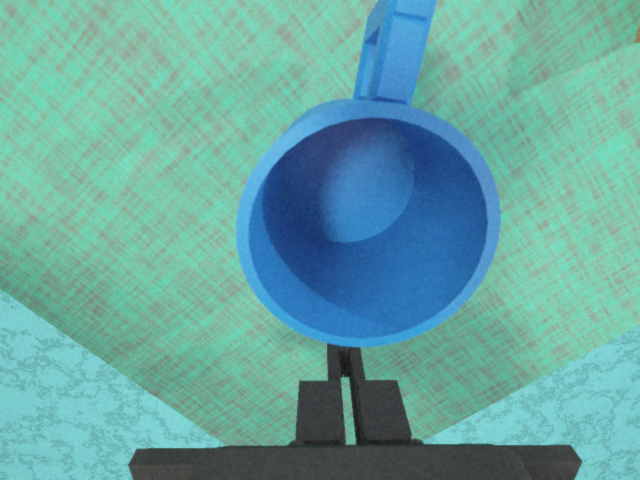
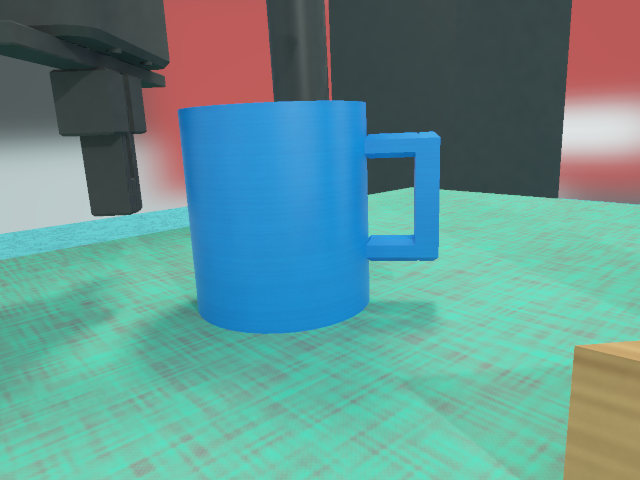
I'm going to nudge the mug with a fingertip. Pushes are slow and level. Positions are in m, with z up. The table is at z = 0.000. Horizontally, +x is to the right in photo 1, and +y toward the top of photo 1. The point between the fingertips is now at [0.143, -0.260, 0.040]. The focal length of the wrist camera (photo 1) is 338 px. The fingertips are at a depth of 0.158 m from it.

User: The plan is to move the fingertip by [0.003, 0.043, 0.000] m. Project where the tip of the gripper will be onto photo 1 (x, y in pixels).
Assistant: [350, 259]

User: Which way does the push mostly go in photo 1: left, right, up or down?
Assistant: up

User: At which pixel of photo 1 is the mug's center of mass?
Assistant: [355, 182]

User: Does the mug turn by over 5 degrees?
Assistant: No

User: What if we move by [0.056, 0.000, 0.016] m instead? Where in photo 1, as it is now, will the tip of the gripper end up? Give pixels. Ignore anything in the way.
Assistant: [476, 366]

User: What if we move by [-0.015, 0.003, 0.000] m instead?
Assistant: [310, 336]

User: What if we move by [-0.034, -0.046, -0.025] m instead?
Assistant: [279, 375]

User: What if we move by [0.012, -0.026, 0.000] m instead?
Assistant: [364, 383]

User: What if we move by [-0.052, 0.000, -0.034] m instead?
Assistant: [245, 301]

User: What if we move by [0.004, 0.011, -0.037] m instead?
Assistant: [344, 281]

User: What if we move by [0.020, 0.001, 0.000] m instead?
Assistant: [383, 338]
